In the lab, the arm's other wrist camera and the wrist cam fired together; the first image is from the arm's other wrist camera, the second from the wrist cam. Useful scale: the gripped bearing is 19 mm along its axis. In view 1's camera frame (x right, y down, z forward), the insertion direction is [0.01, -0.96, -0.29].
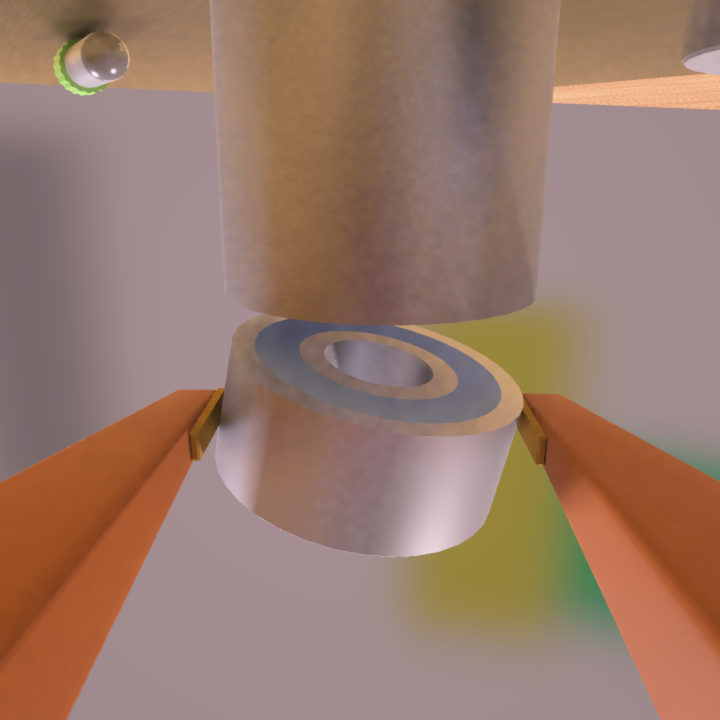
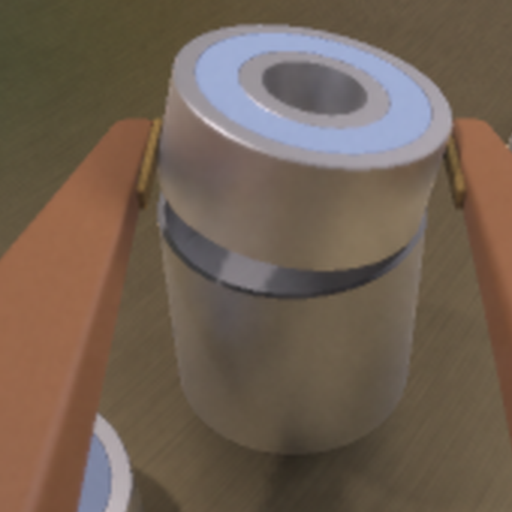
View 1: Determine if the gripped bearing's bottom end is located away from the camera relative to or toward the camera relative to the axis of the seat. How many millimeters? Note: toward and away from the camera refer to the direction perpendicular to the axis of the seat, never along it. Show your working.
View 1: leading end at (379, 362), seat at (379, 288)
View 2: leading end at (291, 182), seat at (292, 203)
Let g be the gap along the axis, d the offset away from view 1's camera, and s the offset to the right in view 1
s ≈ 0.1 mm
In view 1 it looks 11.3 mm out along the axis: 0.98 g - 0.19 d = 11.3
In view 2 it looks 3.5 mm out along the axis: 0.75 g + 0.66 d = 3.5
Solving: g = 10.3 mm, d = -6.4 mm
=> 6.4 mm toward

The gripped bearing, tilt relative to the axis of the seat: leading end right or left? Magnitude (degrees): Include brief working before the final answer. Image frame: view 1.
Leading end at (379, 362)
10 mm back along its center line: (365, 419)
If it were straight, that would be at (378, 422)
The difference has a component of 12.6 px left
At about 6.3 px/mm, that's 12.6 / 6.3 = 2.0 mm
Its rear end leans asin(2.0 / 10) = 12° that way, so its leading end points right
=> 12° right

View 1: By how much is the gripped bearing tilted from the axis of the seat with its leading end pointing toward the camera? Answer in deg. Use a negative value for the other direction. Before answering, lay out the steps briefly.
Leading end at (379, 362)
10 mm back along its center line: (365, 419)
If it were straight, that would be at (378, 422)
The difference has a component of 1.9 px away from the camera
At about 2.36 px/mm, that's 1.9 / 2.36 = 0.8 mm
Its rear end leans asin(0.8 / 10) = 5° that way, so its leading end points toward the camera
=> 5
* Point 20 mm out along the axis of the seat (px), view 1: (377, 406)
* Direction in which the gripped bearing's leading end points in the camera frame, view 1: [0.20, -0.91, -0.37]
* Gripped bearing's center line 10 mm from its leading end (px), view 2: (303, 134)
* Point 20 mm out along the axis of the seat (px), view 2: (291, 115)
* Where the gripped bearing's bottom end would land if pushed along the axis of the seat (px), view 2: (291, 226)
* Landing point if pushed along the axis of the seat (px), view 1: (380, 296)

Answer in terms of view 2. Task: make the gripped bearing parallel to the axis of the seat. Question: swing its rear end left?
Yes
